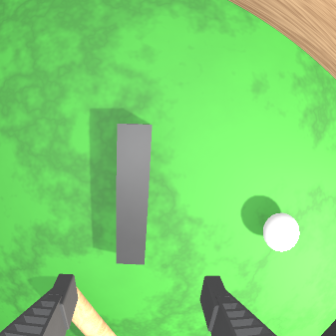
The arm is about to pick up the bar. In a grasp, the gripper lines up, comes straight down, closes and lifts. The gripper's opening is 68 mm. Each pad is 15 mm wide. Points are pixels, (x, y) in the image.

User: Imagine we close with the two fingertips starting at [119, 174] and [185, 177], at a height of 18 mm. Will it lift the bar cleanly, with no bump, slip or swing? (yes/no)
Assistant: no
